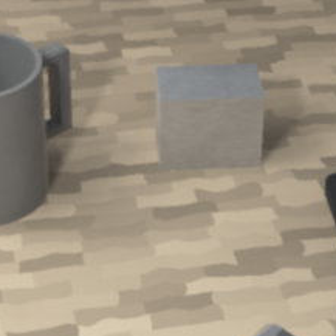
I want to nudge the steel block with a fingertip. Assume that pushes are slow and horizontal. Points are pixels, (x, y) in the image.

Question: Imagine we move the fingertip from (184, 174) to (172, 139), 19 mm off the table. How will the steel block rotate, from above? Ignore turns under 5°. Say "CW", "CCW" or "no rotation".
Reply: CW
